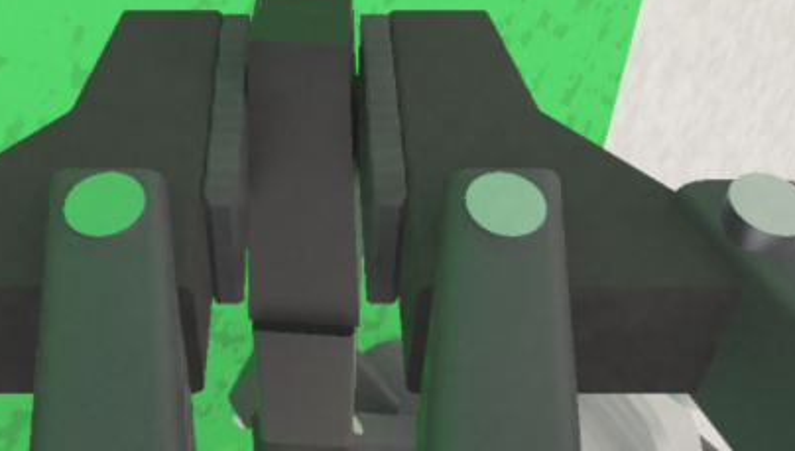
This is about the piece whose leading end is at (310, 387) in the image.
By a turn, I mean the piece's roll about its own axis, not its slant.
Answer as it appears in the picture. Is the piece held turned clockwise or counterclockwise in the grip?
Clockwise
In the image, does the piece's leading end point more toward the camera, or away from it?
Away
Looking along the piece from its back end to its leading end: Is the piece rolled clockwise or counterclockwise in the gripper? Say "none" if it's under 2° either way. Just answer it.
Clockwise
